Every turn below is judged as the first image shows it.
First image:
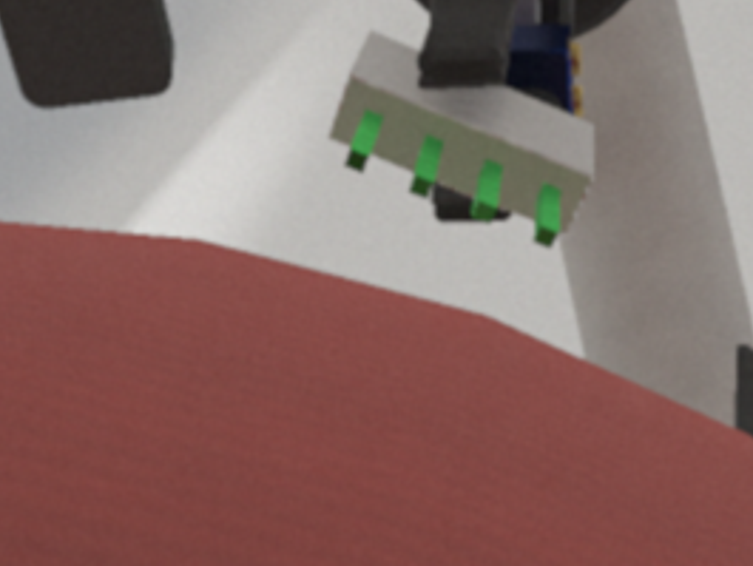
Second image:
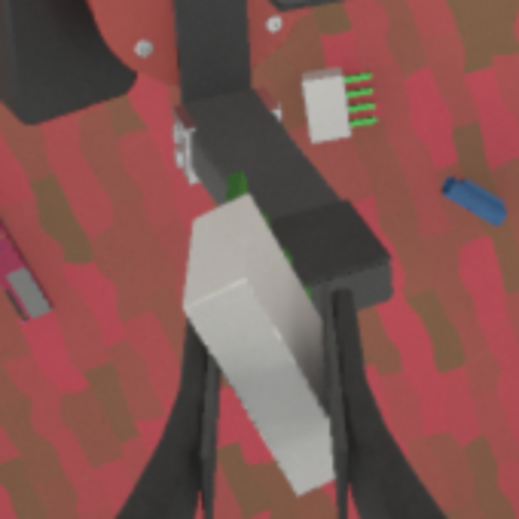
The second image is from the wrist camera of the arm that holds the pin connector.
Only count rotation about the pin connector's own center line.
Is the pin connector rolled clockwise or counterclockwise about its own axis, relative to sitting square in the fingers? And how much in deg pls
26° clockwise
